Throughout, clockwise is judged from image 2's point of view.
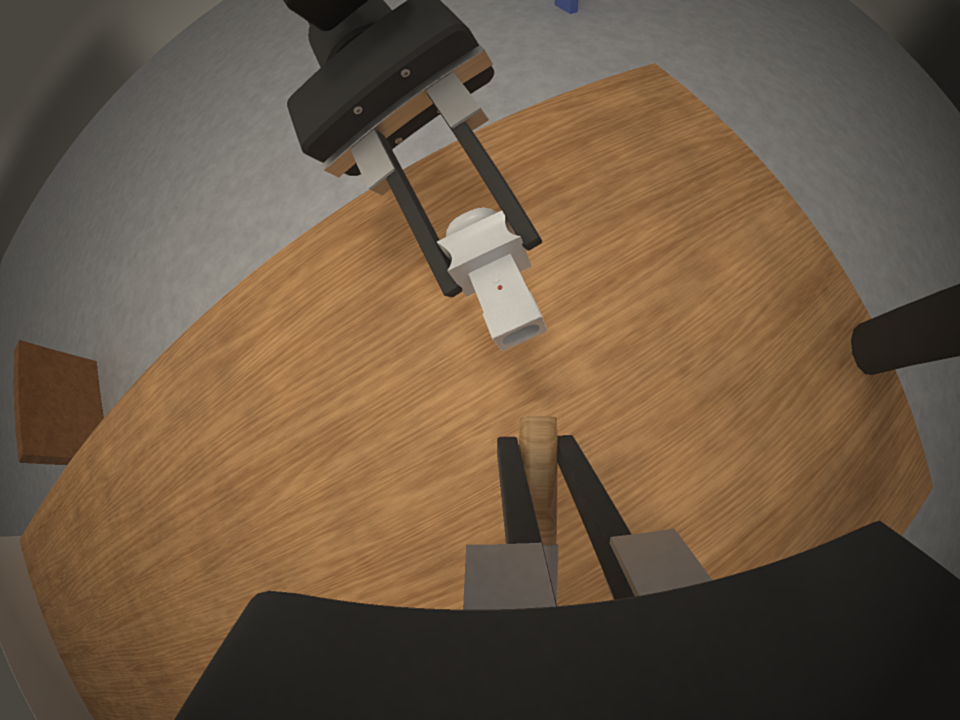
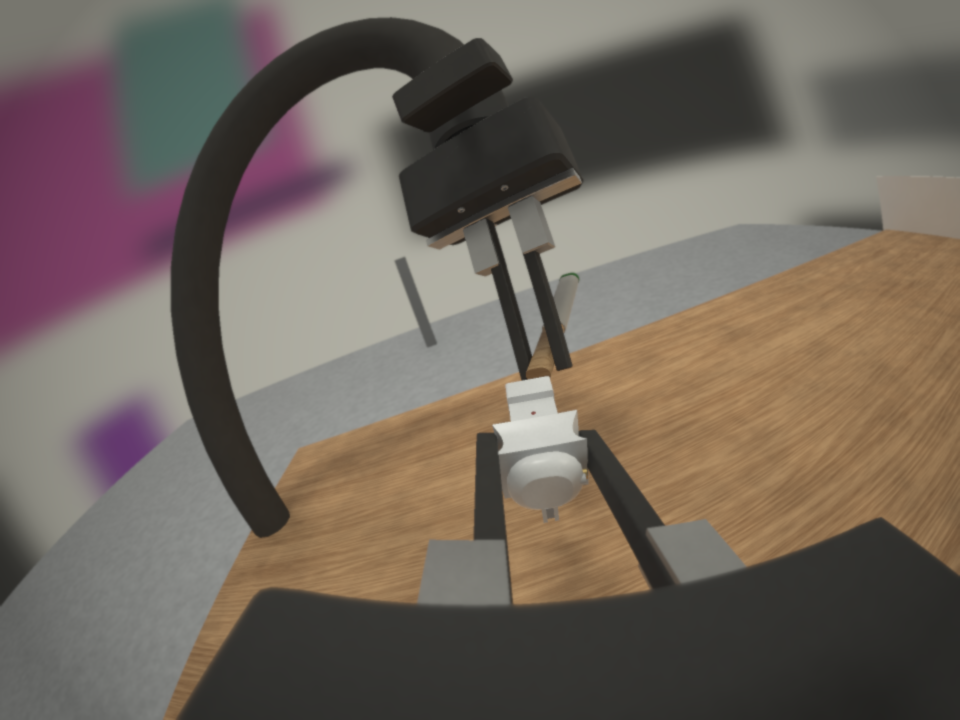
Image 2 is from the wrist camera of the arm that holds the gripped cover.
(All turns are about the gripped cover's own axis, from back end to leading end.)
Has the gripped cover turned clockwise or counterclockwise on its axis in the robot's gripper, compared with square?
counterclockwise
